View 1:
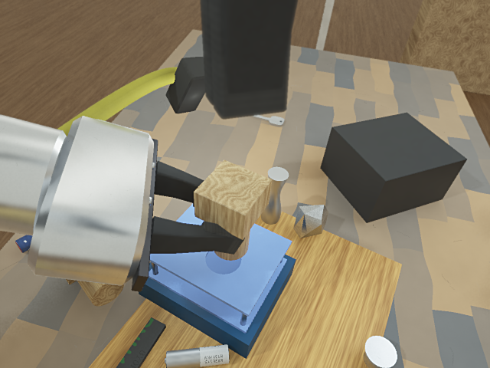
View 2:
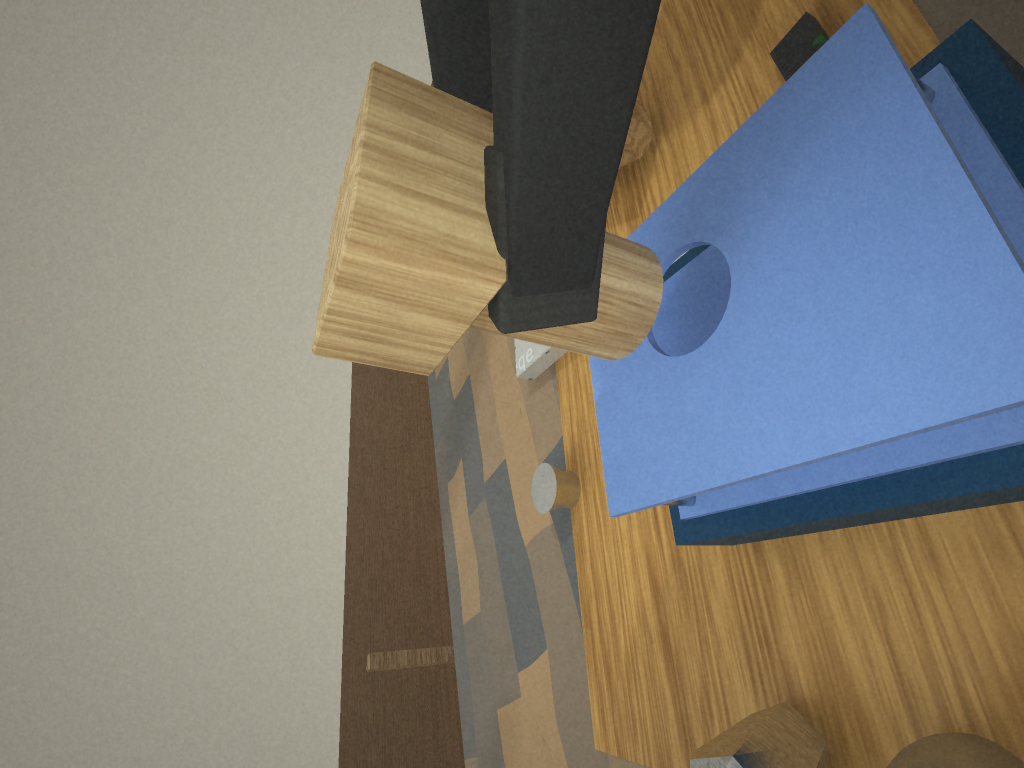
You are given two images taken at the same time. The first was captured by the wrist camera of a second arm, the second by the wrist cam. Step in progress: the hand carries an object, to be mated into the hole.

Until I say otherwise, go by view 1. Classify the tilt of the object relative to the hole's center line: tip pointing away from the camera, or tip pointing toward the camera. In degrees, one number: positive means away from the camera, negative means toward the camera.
1
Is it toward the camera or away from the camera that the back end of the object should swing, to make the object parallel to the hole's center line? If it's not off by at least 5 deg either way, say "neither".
neither
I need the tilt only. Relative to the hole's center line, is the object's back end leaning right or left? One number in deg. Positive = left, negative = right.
1
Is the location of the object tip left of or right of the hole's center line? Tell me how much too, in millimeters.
right, 5.0 mm
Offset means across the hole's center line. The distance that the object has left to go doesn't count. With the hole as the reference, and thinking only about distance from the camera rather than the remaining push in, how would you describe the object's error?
Further from the camera than the target
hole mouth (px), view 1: (223,258)
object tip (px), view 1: (230,245)
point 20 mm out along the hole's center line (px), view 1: (224,244)
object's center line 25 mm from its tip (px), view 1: (231,225)
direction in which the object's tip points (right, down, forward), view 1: [-0.06, 0.73, 0.68]
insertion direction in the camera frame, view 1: [-0.08, 0.74, 0.67]
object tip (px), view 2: (621,303)
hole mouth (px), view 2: (682,299)
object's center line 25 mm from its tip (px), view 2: (535,277)
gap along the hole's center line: 17.8 mm
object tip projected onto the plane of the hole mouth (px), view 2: (674,317)
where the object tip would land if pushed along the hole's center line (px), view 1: (229,258)
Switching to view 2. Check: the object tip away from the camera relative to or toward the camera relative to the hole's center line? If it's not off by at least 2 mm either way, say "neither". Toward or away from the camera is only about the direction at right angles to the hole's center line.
neither
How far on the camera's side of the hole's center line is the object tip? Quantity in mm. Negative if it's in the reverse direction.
-0.8
